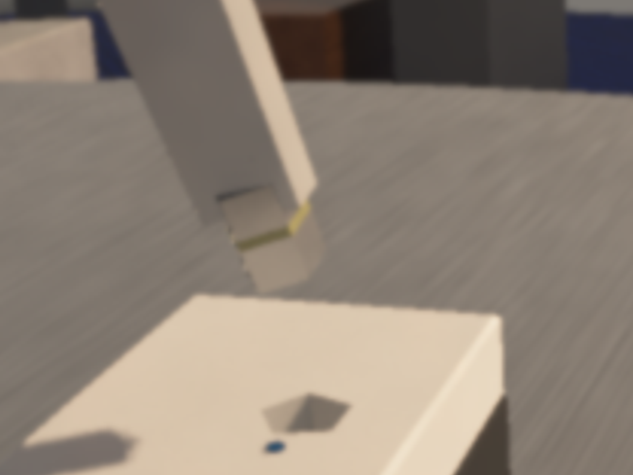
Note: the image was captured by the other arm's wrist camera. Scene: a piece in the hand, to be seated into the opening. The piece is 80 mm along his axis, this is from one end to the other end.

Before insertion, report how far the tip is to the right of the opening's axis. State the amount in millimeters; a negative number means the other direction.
-0.4
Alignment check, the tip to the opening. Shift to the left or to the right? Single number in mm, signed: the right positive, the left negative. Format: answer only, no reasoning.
0.4
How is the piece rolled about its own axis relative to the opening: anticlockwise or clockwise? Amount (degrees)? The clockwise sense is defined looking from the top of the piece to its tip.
1 degree anticlockwise
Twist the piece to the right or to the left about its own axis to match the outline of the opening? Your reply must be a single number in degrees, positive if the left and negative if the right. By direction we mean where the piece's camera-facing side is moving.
1
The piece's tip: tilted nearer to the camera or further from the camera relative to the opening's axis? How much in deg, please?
6 degrees further
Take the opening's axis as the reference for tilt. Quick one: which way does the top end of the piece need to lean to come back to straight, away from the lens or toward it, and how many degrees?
Away from the lens, 6°
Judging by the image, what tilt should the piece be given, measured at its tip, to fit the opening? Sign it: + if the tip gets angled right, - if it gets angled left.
-16°
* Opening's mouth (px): (305, 414)
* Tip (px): (286, 269)
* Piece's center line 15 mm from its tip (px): (232, 139)
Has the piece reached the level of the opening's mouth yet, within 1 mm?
No
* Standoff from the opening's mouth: 16.1 mm
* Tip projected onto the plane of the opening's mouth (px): (301, 413)
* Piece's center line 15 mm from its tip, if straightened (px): (273, 124)
